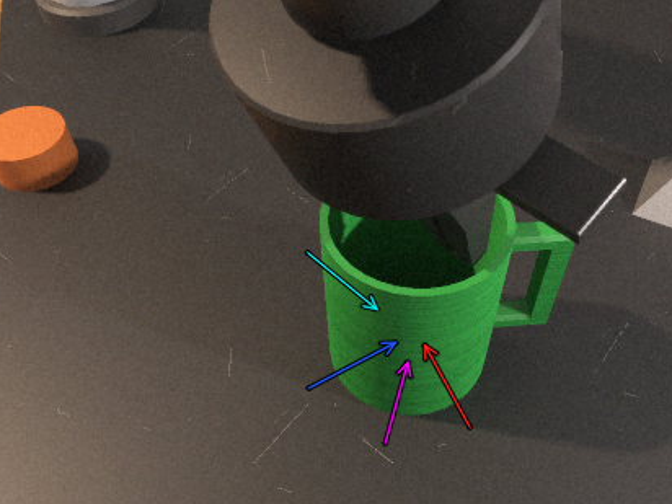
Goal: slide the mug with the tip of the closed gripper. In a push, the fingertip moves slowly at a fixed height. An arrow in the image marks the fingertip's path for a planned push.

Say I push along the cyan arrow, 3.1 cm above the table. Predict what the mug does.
It slides, and turns counterclockwise by about 25° (seen from above).
